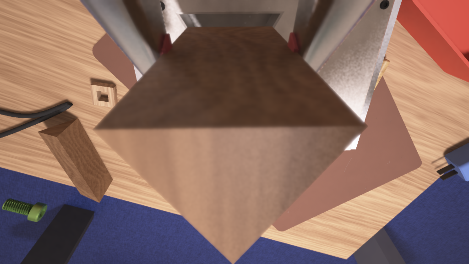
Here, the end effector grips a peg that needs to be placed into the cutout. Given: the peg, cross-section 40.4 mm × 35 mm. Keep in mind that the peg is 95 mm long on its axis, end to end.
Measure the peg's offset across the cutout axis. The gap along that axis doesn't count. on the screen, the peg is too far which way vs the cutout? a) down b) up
a
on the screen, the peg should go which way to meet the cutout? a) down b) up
b
